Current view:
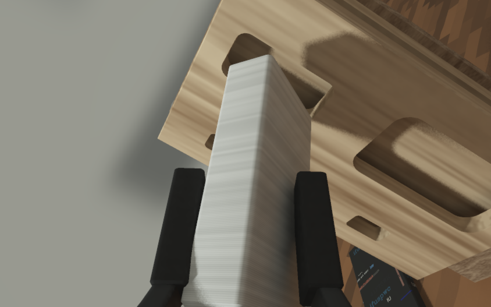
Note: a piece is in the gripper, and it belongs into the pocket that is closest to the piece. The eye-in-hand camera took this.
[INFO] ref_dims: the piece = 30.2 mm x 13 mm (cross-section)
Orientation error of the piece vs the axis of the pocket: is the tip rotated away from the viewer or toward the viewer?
Toward

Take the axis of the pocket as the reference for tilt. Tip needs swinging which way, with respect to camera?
Away from the camera.

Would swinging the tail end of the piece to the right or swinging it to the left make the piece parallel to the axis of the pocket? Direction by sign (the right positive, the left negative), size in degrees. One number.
-11

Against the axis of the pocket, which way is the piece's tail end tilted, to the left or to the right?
Right

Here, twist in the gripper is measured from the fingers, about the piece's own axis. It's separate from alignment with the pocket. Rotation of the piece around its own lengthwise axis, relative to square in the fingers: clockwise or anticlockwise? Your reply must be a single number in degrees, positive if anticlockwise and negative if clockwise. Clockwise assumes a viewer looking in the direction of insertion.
29

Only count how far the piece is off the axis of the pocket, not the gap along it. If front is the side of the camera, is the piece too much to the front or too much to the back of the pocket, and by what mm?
Too much to the front, 2 mm.

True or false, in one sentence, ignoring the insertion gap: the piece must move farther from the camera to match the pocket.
True, it must move farther from the camera.

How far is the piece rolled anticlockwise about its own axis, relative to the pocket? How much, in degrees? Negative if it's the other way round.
-37

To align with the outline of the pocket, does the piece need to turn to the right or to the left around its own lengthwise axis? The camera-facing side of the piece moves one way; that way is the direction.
Left

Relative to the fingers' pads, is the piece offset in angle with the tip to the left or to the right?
Right

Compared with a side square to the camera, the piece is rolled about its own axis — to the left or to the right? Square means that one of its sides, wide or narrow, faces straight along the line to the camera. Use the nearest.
Left
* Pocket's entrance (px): (276, 80)
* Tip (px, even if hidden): (273, 92)
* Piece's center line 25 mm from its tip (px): (265, 170)
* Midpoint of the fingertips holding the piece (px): (250, 183)
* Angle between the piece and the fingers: 12°
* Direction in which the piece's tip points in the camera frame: [0.10, -0.84, 0.54]
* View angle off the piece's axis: 51°
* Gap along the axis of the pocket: 11 mm
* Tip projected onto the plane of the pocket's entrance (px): (280, 74)
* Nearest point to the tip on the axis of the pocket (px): (270, 98)
